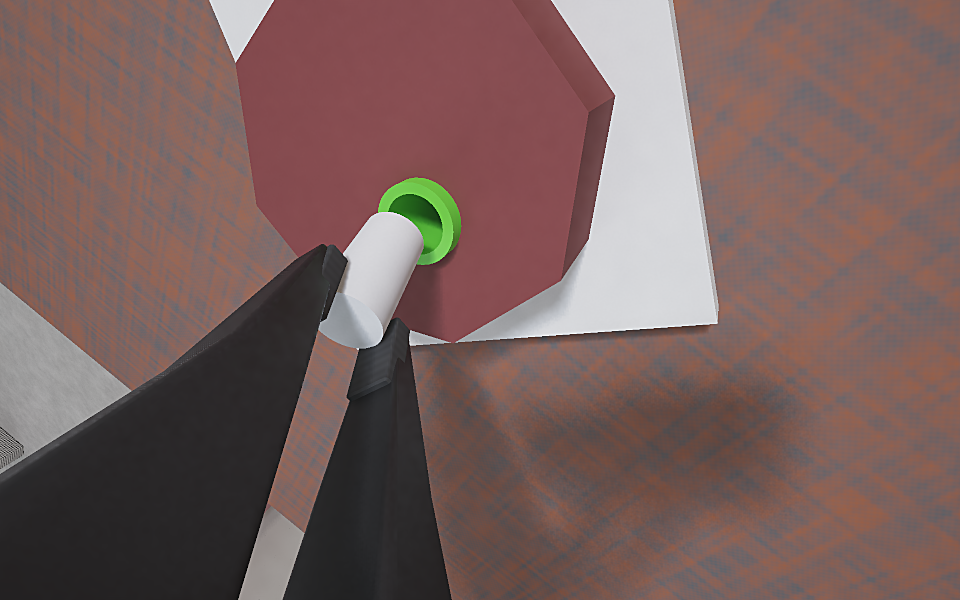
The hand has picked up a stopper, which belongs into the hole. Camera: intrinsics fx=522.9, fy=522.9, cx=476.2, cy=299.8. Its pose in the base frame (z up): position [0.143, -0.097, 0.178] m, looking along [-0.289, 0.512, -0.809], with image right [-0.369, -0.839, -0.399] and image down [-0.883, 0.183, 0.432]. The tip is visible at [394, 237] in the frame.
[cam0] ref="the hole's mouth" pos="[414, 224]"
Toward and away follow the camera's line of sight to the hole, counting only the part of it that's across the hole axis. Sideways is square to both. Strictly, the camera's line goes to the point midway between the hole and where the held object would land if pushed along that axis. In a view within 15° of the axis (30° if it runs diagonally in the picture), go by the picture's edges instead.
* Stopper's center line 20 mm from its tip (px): [365, 286]
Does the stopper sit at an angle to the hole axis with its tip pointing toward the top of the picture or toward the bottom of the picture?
Up
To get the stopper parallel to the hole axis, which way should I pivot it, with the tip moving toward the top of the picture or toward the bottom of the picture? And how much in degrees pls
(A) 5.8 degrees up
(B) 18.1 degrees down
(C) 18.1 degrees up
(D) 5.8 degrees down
B
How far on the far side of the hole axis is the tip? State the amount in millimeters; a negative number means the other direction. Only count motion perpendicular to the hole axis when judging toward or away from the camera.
0.2
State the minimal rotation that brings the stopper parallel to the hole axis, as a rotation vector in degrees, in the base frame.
[-1, 18, 0]
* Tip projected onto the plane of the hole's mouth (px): [414, 225]
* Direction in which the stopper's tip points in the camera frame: [0.25, -0.68, 0.68]
